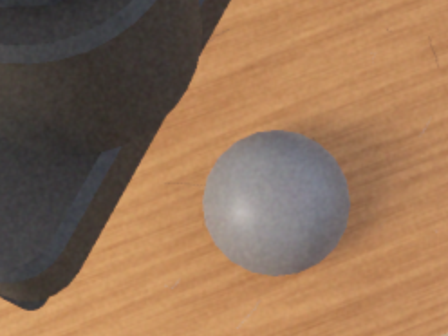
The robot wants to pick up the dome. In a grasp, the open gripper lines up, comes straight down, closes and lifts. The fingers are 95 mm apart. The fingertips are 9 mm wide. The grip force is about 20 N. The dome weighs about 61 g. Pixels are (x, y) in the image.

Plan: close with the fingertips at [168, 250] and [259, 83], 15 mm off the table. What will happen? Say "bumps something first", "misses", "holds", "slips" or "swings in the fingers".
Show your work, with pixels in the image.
Way in: clear.
The fingers overlap it by 6 mm from their tips.
They meet a corner or a slope.
That's too steep for friction to hold.
Answer: slips
